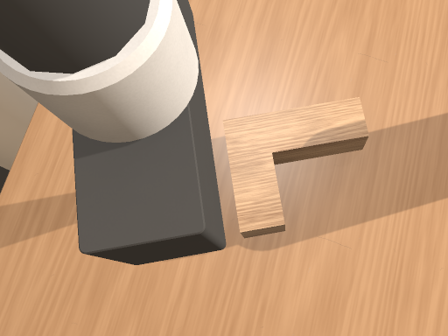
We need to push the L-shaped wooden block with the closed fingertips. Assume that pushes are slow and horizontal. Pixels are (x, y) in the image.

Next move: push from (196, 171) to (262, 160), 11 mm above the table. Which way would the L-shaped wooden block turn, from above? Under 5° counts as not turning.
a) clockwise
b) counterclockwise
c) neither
c
